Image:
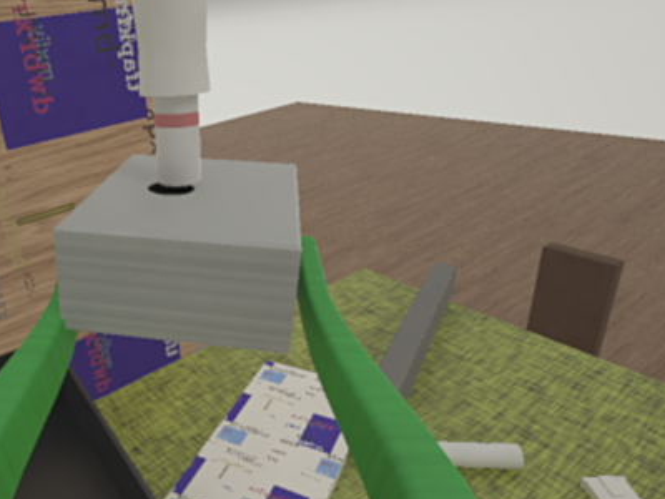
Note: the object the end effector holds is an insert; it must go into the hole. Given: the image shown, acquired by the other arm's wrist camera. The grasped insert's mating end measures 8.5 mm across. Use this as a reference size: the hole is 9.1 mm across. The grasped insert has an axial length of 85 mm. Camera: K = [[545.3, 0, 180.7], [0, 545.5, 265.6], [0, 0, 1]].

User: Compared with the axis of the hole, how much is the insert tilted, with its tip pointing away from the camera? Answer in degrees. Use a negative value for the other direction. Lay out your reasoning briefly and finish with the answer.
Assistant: If it were straight, the insert would be seen about 73° from end-on
It's seen about 76° from end-on
Its tail end leans 76 - 73 = 3° away from the camera, so its tip points towards the camera
Answer: -3

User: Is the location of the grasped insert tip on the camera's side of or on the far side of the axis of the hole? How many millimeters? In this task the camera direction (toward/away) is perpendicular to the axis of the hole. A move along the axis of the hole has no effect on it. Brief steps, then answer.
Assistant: Tip at [180, 180], hole at [171, 188]
Gap along the axis ≈ 0.5 mm
Pushed straight in, it lands at [179, 183]
Its miss has a component of 5.3 px away from the camera
Scale that way ≈ 1.52 px/mm
Offset = 5.3 / 1.52 = 3.5 mm
Answer: far side, 3.5 mm

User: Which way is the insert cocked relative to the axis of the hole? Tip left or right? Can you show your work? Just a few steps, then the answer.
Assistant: Tip at [180, 180]
30 mm back along its center line: [170, 13]
If it were straight, that would be at [182, 13]
The difference has a component of 12.2 px left
At about 5.72 px/mm, that's 12.2 / 5.72 = 2.1 mm
Its tail end leans asin(2.1 / 30) = 4° that way, so its tip points right
Answer: right

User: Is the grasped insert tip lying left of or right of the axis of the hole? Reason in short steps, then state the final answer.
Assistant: Tip at [180, 180], hole at [171, 188]
Gap along the axis ≈ 0.5 mm
Pushed straight in, it lands at [179, 183]
Its miss has a component of 8.6 px right
Scale that way ≈ 5.13 px/mm
Offset = 8.6 / 5.13 = 1.7 mm
Answer: right
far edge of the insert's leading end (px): [179, 175]
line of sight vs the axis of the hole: 73°
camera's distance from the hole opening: 10.6 cm
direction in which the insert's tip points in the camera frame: [0.05, 0.92, 0.39]
